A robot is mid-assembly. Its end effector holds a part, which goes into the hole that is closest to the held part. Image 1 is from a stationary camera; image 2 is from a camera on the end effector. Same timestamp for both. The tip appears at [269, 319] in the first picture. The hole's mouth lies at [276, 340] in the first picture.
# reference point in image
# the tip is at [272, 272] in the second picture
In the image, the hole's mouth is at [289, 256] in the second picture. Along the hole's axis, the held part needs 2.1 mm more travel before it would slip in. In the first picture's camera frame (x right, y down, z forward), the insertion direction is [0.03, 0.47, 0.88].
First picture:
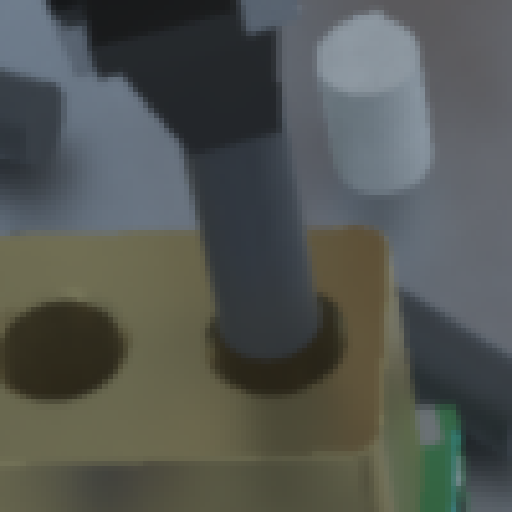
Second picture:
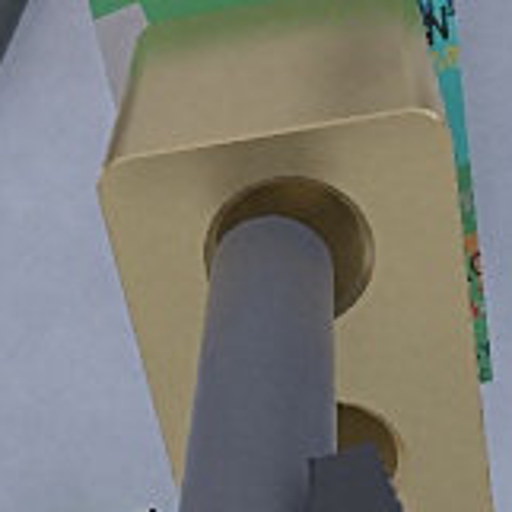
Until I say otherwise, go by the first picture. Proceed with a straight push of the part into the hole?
No. Move the part 3 mm nearer to the camera. Then guide it straight in.
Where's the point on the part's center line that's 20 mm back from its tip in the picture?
[254, 239]
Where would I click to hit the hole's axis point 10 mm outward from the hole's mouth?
[268, 301]
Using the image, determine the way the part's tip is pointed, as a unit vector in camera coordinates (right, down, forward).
[0.03, 0.48, 0.88]
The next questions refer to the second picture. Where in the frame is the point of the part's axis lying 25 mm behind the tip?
[266, 364]
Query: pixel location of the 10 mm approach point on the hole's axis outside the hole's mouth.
[289, 289]
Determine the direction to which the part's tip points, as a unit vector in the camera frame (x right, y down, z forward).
[0.03, -0.56, 0.83]
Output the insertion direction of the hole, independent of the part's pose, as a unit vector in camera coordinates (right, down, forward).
[0.01, -0.56, 0.83]
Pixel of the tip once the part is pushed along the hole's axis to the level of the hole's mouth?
[272, 265]
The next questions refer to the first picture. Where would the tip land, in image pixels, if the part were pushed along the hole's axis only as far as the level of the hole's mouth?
[270, 327]
